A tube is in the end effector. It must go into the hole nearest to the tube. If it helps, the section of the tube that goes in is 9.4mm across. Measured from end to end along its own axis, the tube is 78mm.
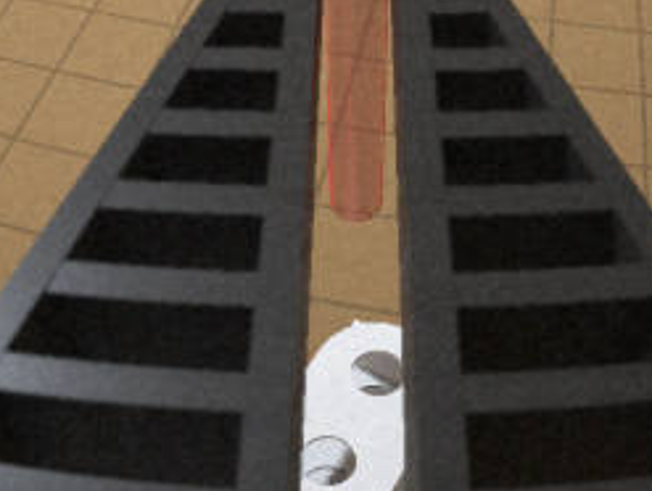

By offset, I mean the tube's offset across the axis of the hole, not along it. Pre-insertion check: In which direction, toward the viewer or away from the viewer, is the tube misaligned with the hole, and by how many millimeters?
Toward the viewer, 5.4 mm
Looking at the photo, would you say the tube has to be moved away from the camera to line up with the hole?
Yes
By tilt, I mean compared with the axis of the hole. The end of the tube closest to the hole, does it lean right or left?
It leans right.
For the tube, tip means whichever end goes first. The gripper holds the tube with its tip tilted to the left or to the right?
The tip is tilted to the right.
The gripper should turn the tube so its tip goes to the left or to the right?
So the tip goes to the left.
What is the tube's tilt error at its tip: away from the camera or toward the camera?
The tip is off by 2° toward the camera.
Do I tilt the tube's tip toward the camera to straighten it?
No.
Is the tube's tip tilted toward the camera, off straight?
Yes.
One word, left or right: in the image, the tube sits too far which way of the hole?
left
